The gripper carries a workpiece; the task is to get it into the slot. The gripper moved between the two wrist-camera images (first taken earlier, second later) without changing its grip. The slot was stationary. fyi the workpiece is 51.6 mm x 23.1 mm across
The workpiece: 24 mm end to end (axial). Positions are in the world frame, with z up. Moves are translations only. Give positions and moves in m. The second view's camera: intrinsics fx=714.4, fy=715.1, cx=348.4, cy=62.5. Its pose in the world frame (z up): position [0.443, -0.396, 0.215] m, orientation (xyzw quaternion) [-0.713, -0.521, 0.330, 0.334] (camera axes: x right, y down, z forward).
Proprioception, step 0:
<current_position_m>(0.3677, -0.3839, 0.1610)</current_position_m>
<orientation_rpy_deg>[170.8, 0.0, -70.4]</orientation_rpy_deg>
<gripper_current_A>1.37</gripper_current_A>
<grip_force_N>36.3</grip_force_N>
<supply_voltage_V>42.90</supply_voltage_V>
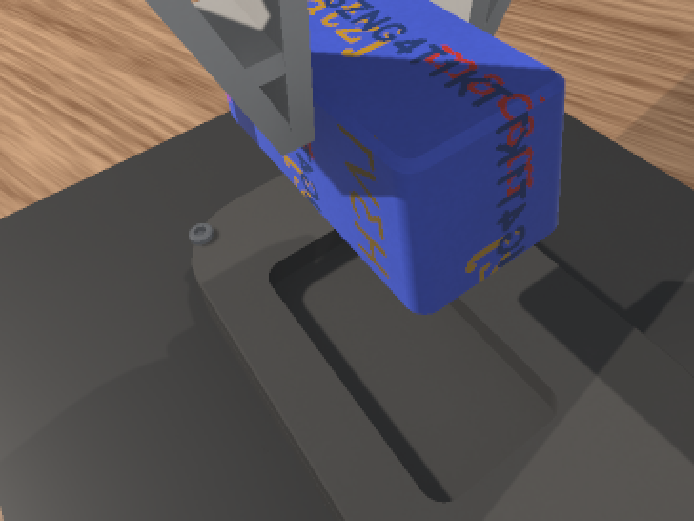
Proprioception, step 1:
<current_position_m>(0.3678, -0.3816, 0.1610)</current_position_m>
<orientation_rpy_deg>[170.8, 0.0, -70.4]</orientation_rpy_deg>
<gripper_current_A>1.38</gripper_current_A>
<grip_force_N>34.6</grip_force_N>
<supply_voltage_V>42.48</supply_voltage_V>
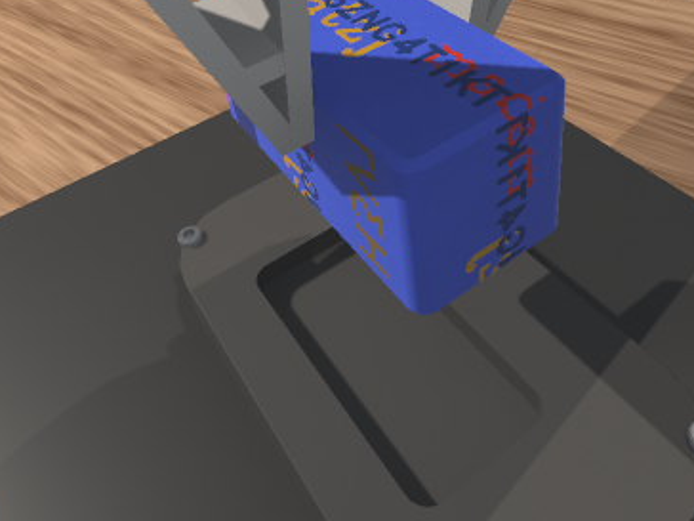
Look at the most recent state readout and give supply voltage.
42.48 V
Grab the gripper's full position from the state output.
(0.3678, -0.3816, 0.1610)
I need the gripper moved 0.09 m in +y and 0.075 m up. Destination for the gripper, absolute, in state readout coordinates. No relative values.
(0.3678, -0.2916, 0.2360)
